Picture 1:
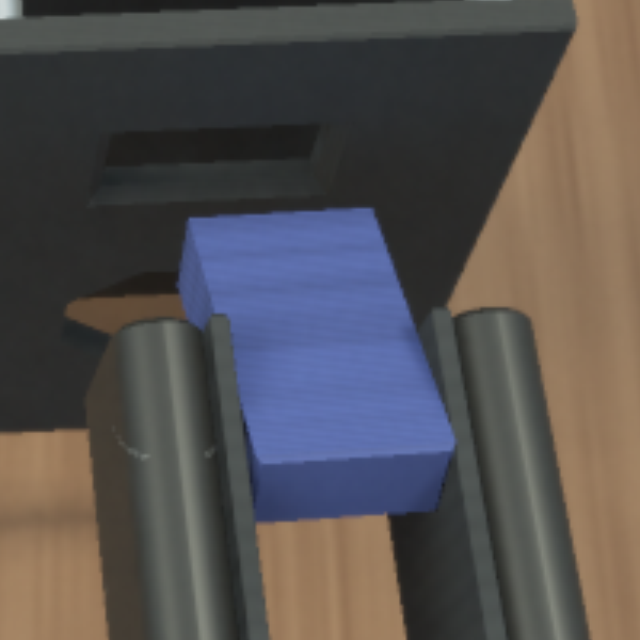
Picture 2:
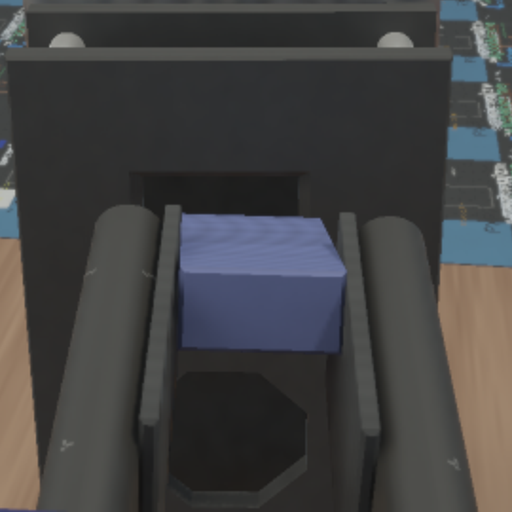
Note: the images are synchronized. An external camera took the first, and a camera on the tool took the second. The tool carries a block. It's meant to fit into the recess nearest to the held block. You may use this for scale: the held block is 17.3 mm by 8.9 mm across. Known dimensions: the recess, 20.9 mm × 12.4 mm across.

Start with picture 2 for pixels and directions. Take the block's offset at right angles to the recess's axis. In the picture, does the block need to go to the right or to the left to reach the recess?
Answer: It needs to go to the left.
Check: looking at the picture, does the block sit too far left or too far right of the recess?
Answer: Too far right
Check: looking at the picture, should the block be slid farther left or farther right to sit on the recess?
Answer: Farther left
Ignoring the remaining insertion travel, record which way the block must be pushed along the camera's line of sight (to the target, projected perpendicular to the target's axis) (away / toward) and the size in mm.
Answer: Away, 1.4 mm
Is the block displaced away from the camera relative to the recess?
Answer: No
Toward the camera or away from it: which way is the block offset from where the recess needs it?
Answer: Toward
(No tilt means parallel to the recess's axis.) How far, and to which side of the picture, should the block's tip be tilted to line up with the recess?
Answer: 2° to the right
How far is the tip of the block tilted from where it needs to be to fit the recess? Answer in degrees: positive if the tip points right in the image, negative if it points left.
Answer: -2°
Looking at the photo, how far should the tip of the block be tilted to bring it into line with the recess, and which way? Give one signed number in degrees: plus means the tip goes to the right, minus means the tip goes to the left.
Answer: 2°
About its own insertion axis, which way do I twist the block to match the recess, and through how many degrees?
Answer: Counterclockwise, through 3 degrees.
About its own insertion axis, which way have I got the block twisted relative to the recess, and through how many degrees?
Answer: Clockwise, through 3 degrees.
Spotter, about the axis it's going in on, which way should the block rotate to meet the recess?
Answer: Counterclockwise
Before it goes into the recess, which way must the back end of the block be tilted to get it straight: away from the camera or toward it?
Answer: The back end must be tilted 18° away from the camera.
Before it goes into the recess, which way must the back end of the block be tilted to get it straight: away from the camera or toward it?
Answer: The back end must be tilted 18° away from the camera.
